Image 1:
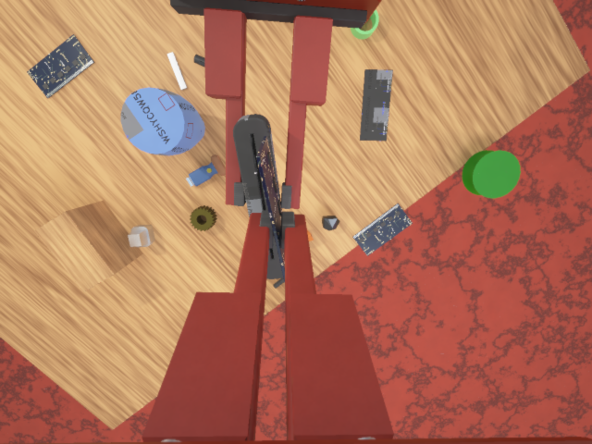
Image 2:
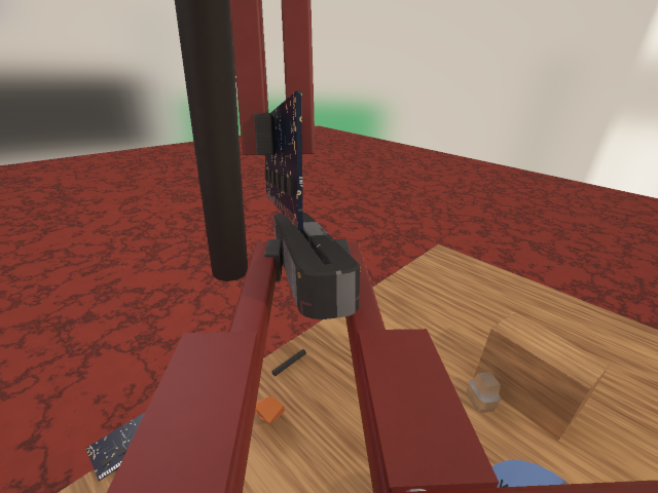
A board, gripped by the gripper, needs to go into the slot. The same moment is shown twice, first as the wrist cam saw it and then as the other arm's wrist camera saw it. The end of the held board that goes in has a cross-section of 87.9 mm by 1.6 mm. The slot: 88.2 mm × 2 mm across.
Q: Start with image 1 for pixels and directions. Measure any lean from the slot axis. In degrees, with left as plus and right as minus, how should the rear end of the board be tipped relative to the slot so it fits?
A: -2°

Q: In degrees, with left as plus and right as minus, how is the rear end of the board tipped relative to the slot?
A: +2°

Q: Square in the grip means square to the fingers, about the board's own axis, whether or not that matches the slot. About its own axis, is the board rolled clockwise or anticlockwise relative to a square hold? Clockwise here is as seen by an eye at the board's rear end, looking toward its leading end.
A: anticlockwise

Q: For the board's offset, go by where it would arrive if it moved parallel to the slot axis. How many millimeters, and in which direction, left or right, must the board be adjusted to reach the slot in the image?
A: 10.8 mm, left

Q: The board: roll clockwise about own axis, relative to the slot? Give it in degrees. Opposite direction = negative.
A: -3

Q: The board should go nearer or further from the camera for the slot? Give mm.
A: Further, 3.3 mm.

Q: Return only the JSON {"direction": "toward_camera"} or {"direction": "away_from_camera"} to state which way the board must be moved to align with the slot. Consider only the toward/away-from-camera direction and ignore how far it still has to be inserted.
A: {"direction": "away_from_camera"}
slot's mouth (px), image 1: (263, 203)
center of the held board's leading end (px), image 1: (280, 208)
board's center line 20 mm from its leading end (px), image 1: (278, 223)
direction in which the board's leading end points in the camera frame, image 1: [-0.01, -0.46, 0.89]
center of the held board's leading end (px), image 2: (280, 209)
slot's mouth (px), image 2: (305, 234)
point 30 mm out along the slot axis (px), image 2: (303, 167)
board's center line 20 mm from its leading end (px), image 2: (278, 162)
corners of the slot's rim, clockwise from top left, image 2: (291, 217), (295, 217), (328, 261), (323, 262)
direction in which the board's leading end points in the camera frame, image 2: [-0.01, 0.96, 0.26]
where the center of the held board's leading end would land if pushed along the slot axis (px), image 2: (281, 236)
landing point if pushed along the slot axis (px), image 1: (280, 200)

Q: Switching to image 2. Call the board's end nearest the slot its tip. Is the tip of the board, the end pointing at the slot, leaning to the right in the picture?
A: No
